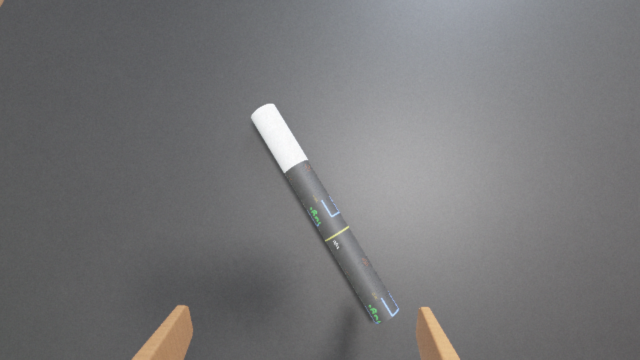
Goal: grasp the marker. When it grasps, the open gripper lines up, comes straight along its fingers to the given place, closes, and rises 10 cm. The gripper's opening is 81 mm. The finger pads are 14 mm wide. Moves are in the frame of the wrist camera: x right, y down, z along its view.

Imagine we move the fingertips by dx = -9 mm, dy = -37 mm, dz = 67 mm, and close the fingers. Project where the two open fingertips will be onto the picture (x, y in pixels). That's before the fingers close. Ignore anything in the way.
[219, 203] and [366, 202]

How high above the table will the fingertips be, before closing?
23 mm

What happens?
The fingers miss it, and close on air.
